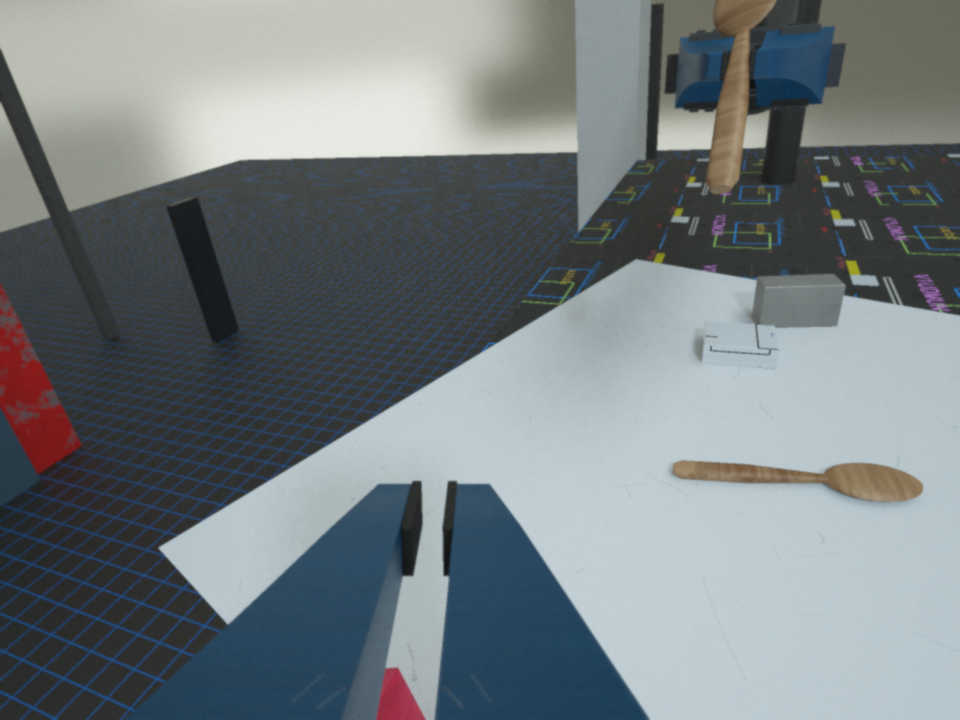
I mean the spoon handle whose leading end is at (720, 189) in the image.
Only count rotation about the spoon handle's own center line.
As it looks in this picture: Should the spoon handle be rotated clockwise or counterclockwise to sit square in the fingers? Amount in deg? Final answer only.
Clockwise, 25.6°

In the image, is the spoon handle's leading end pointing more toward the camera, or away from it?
Toward

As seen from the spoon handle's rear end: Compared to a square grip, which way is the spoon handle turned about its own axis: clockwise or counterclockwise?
Clockwise
